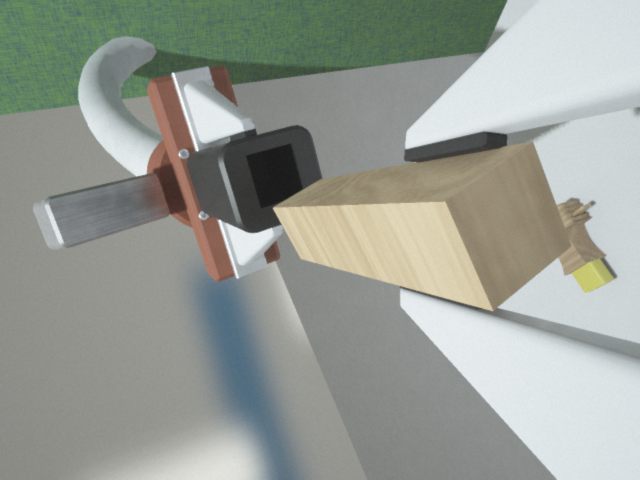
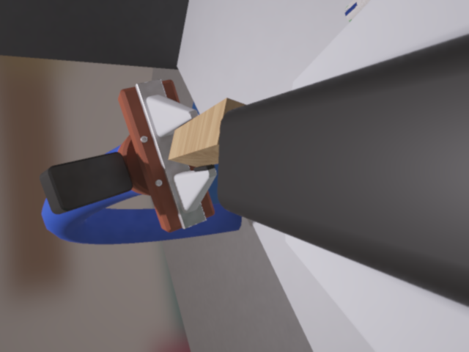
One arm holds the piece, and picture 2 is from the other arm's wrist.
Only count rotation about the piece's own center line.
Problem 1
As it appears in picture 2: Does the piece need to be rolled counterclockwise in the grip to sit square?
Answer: yes

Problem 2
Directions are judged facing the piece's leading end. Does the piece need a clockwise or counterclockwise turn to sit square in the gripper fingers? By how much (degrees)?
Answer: 31° counterclockwise

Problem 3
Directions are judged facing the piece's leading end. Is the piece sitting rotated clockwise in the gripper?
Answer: yes
